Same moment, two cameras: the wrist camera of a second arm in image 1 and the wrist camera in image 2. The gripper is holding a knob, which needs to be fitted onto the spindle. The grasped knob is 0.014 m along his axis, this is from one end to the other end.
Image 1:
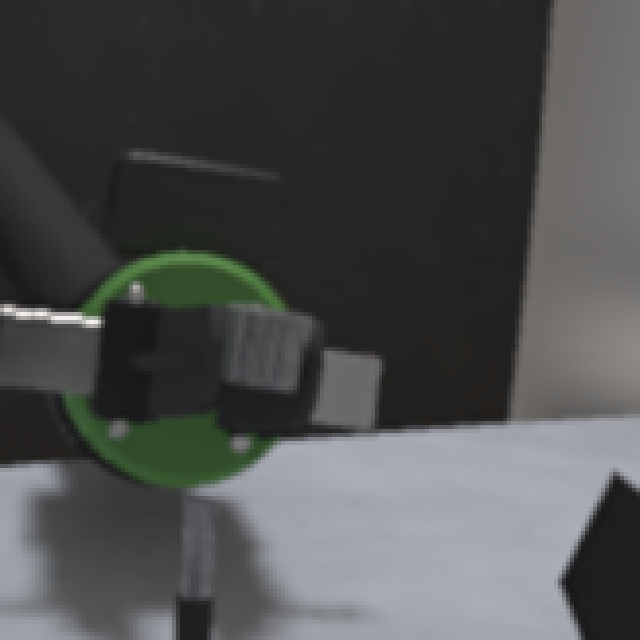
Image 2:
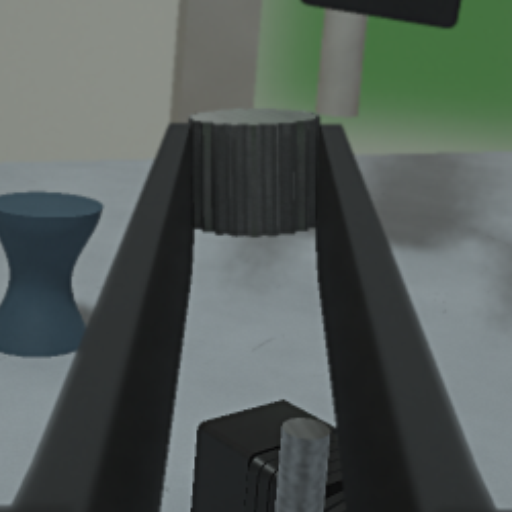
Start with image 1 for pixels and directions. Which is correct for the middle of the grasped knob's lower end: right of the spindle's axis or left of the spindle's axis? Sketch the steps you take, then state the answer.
Leading end at (256, 382), spindle at (201, 498)
Gap along the axis ≈ 25.1 mm
Pushed straight on, it lands at (246, 506)
Its miss has a component of 45.9 px right
Scale that way ≈ 4.97 px/mm
Offset = 45.9 / 4.97 = 9.2 mm
Final answer: right

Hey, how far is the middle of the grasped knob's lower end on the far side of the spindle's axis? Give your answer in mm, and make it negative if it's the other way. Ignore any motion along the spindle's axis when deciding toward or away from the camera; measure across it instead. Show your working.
Image 1: leading end at (256, 382), spindle at (201, 498)
Image 2: leading end at (255, 221), spindle at (306, 428)
Let g be the gap along the axis, d the offset away from image 1's camera, and s the offset to the right in image 1
s ≈ 9.2 mm
In image 1 it looks 23.6 mm out along the axis: 0.97 g + 0.23 d = 23.6
In image 2 it looks 24.7 mm out along the axis: 0.92 g - 0.4 d + 0.03 s = 24.7
Solving: g = 25.1 mm, d = -3.3 mm
Final answer: -3.3

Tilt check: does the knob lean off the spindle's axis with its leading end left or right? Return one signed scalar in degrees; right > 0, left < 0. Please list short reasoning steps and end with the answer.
Leading end at (256, 382)
10 mm back along its center line: (265, 332)
If it were straight, that would be at (261, 331)
The difference has a component of 4.6 px right
At about 5.15 px/mm, that's 4.6 / 5.15 = 0.9 mm
Its top leans asin(0.9 / 10) = 5° that way, so its leading end points left
Final answer: -5
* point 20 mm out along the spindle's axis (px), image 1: (208, 401)
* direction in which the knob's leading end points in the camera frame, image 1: [-0.17, 0.94, 0.28]
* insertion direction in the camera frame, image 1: [-0.08, 0.95, 0.30]
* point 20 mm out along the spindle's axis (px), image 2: (318, 274)
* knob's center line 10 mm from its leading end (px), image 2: (254, 146)
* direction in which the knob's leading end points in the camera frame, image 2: [0.01, 1.00, 0.03]
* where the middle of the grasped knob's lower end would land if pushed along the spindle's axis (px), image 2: (240, 407)
